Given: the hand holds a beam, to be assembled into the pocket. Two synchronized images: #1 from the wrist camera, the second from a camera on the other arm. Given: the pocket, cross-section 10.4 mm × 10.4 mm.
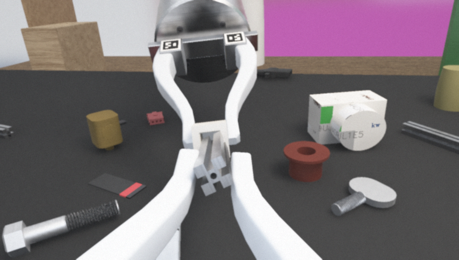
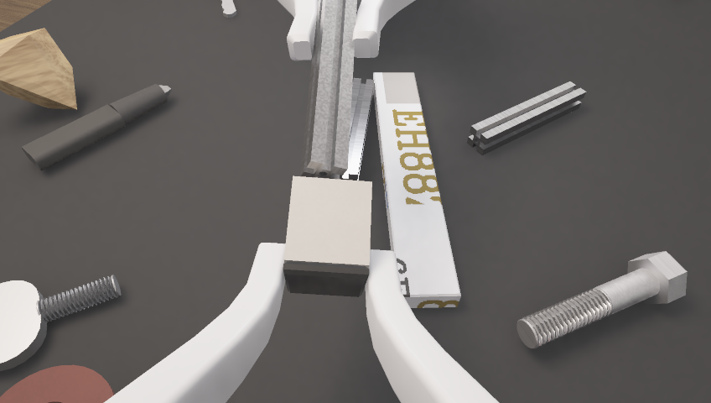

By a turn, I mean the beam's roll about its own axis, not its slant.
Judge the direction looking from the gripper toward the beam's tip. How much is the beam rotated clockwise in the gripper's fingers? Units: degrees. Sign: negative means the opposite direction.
-28.2
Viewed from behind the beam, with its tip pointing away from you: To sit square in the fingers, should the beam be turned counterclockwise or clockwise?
clockwise
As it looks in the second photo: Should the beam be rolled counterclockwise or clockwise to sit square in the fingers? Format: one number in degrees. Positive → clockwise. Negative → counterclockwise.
-28.2
